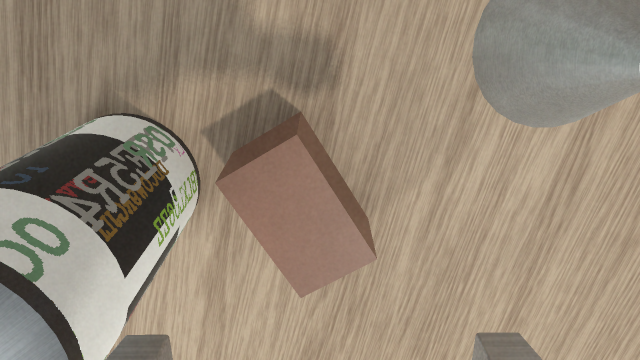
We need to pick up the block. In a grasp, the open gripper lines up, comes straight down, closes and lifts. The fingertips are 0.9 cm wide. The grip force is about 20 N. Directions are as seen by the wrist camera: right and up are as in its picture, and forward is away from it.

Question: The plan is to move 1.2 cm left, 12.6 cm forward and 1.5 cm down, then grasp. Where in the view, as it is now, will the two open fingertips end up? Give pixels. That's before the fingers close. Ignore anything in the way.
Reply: (231, 284) and (362, 283)

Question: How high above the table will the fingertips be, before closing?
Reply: 1.6 cm

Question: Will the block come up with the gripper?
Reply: No
